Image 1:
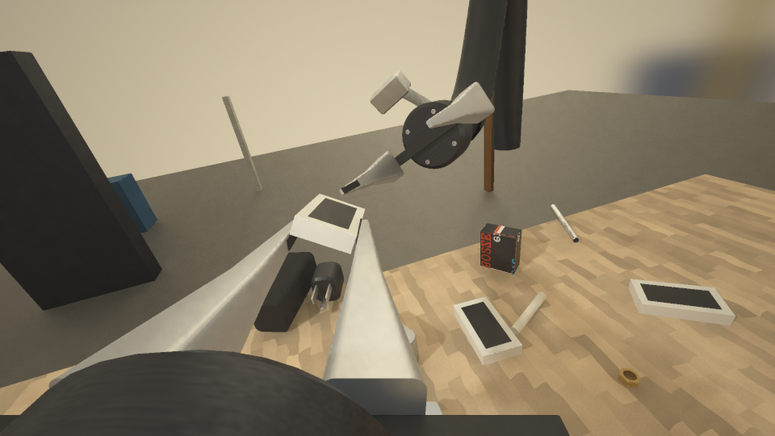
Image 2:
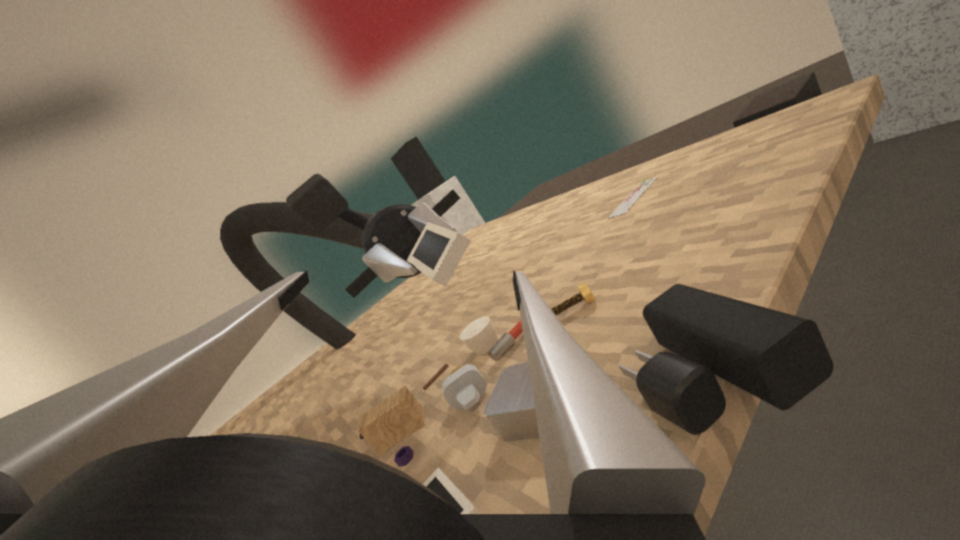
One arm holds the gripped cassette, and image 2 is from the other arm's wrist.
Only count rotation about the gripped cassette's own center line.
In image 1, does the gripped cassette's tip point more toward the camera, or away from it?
Away
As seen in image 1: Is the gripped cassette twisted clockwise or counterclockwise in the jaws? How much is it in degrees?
Clockwise, 19°
